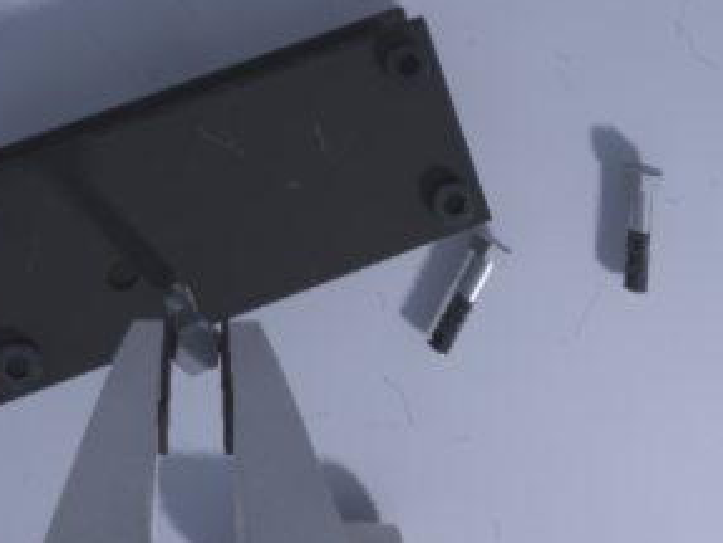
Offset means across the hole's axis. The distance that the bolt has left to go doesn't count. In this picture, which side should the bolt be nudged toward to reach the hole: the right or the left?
It should be nudged toward the left.
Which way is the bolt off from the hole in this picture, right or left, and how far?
Right, 8 mm
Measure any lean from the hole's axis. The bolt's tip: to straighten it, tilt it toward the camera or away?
Toward, by 3°.
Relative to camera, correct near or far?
Near
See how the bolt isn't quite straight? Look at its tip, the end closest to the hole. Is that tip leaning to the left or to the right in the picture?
Left
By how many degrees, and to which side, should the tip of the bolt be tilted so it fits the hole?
5° to the right
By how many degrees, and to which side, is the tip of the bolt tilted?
5° to the left
